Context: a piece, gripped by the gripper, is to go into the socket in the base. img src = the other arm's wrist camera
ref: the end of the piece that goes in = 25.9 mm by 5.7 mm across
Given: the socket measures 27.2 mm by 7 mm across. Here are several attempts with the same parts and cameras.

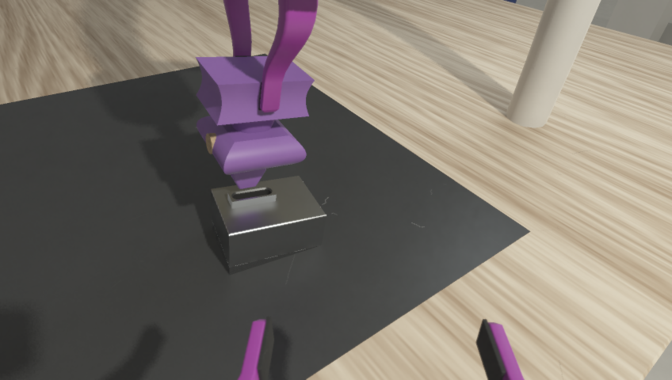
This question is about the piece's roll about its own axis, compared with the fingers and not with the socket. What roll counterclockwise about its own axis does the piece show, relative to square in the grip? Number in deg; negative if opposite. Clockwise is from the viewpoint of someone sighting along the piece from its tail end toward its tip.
0
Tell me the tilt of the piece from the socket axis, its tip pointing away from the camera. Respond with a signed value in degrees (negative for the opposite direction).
1
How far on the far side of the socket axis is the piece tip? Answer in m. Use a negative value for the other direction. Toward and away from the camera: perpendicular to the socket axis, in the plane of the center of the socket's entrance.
0.0026
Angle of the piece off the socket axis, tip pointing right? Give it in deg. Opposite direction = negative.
-2
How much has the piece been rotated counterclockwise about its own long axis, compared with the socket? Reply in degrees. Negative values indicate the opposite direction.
5
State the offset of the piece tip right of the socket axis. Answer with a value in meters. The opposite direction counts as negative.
-0.0035
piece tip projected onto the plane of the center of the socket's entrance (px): [247, 191]

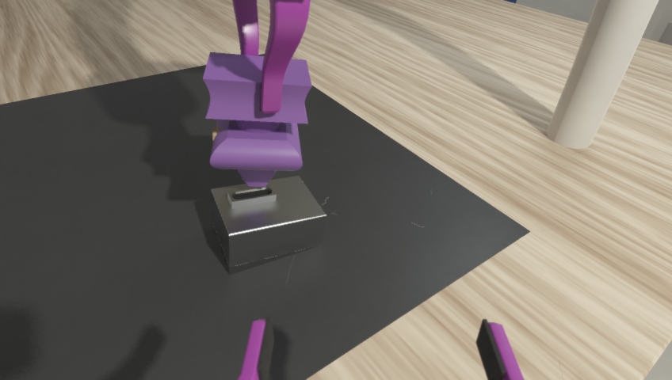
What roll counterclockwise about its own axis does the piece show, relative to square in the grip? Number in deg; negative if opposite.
-16
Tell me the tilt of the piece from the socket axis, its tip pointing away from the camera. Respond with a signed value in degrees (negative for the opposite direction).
2
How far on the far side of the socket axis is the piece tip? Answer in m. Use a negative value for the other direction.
0.0022
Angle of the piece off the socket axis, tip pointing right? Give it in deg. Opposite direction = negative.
1
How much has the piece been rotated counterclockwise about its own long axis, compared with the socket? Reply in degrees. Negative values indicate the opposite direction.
-18
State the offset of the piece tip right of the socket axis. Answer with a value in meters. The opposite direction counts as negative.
0.0028
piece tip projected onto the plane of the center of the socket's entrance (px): [256, 191]

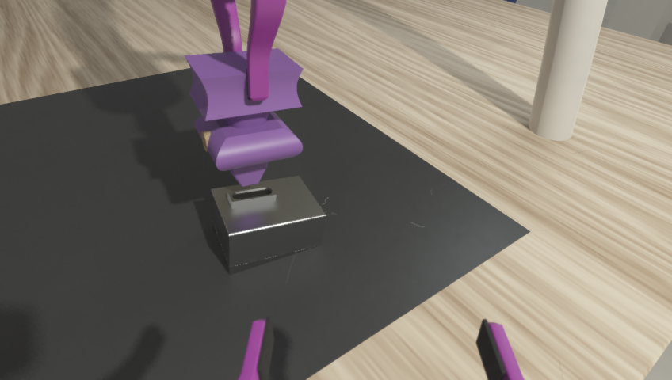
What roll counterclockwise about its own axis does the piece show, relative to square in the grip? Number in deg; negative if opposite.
0
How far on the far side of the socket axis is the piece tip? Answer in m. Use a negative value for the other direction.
0.0013
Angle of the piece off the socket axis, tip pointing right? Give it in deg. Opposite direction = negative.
4
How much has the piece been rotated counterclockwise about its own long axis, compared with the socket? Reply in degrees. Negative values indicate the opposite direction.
2
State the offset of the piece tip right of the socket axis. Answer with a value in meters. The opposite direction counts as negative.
-0.0018
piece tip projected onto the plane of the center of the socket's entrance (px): [249, 192]

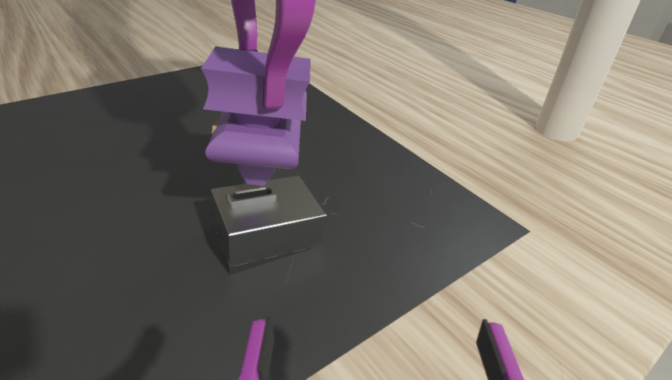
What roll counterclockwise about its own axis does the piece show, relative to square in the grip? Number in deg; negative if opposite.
-24
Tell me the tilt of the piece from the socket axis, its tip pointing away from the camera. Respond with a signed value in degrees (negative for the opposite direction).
0
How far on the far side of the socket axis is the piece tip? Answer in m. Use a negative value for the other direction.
0.0006
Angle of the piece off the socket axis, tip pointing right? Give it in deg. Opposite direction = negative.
0
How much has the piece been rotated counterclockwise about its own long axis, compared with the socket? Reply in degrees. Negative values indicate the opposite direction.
-24
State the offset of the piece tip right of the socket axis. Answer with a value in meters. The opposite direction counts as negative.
0.0021
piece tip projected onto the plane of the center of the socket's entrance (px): [255, 192]

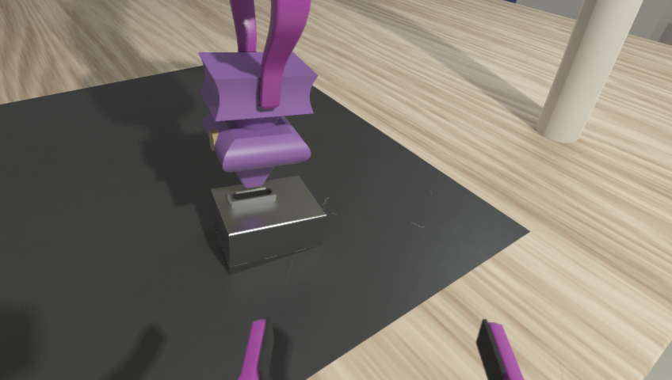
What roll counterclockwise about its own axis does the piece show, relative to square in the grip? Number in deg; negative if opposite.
0
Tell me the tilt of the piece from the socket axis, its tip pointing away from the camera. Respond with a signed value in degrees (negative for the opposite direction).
1
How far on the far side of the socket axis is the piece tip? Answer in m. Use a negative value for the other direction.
-0.0026
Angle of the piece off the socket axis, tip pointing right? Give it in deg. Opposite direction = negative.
0
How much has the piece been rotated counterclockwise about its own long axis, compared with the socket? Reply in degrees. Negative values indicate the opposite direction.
0
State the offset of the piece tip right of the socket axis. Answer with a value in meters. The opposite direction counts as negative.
0.0008
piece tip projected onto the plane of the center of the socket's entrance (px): [253, 195]

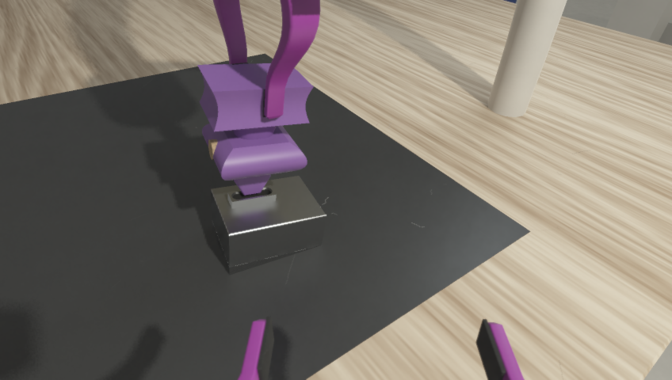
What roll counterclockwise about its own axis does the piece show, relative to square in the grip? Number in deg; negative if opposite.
-10
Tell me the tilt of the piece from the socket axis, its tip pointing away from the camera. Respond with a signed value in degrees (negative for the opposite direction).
0
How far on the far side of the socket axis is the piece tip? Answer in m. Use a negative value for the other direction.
0.0005
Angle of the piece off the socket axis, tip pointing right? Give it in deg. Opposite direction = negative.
0
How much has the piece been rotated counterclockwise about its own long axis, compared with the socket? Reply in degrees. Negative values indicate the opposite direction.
0
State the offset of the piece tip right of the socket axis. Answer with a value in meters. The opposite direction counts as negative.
-0.0003
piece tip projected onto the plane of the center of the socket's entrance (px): [251, 192]

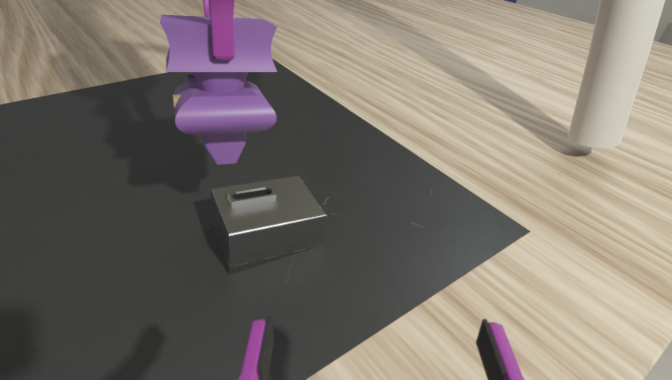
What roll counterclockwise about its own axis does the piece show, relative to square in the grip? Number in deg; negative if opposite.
0
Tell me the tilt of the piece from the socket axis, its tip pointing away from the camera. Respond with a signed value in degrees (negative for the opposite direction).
-8
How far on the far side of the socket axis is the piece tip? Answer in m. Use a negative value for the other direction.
-0.0048
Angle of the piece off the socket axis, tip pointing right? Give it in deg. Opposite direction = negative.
3
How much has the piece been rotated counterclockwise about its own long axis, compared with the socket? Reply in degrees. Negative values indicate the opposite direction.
-7
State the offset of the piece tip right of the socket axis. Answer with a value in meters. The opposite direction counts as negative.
-0.0174
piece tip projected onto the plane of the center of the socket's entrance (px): [226, 197]

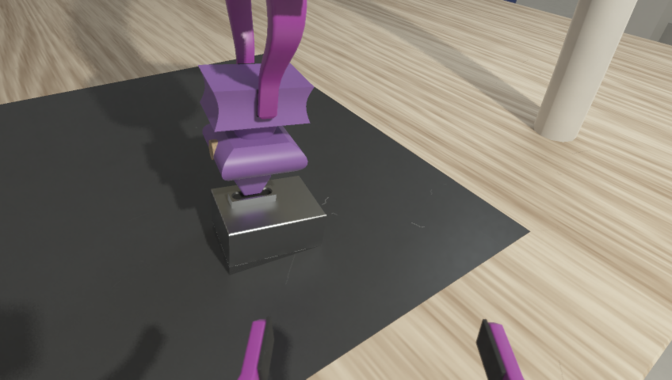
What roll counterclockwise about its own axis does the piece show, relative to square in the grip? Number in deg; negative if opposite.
0
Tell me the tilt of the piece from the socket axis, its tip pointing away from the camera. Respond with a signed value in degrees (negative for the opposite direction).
0
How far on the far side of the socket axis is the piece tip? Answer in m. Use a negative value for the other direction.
0.0000
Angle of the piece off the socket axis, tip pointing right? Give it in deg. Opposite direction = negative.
0
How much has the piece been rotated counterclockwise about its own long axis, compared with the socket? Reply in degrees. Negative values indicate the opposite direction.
0
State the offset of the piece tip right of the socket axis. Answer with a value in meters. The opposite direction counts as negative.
0.0000
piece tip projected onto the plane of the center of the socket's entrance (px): [252, 193]
